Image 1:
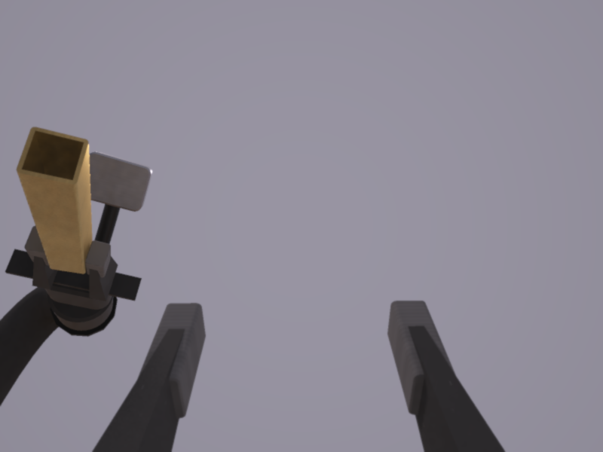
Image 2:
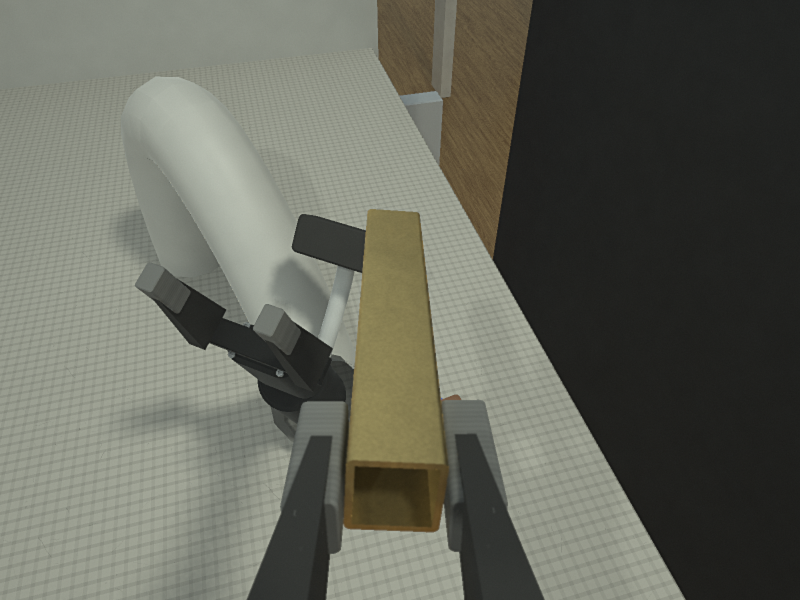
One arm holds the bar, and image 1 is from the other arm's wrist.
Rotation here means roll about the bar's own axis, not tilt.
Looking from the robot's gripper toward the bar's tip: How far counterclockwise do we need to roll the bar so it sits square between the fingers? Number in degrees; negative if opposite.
5
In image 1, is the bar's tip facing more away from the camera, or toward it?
Toward
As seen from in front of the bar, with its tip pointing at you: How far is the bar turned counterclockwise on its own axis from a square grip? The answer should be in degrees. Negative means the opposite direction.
5
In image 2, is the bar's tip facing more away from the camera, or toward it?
Away
